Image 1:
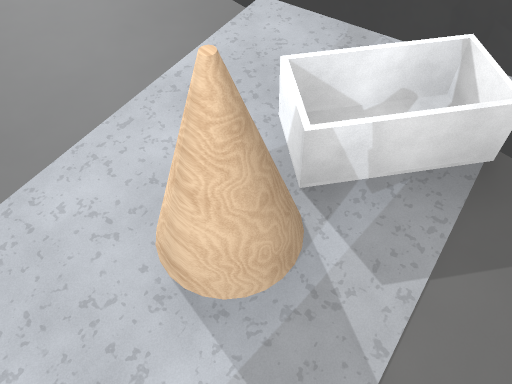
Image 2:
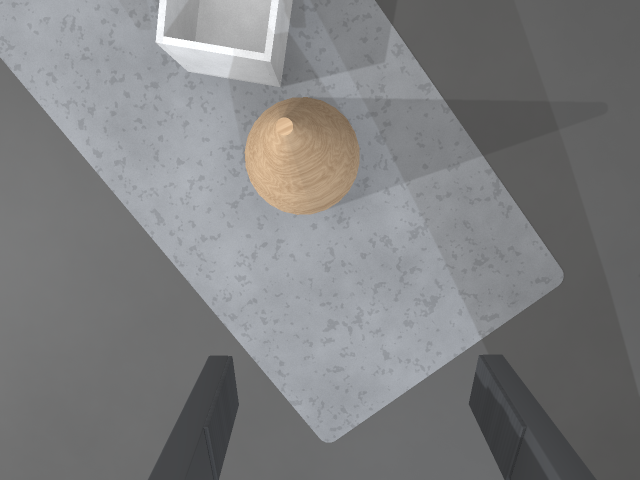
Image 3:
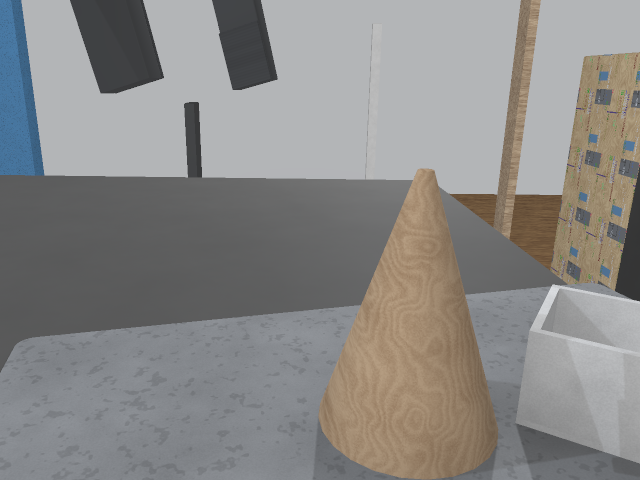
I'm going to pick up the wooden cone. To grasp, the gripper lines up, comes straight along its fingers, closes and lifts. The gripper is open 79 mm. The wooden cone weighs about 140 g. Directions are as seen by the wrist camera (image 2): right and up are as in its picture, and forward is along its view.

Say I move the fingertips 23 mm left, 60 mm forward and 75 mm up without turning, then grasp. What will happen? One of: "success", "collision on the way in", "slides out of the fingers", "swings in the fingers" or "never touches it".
slides out of the fingers
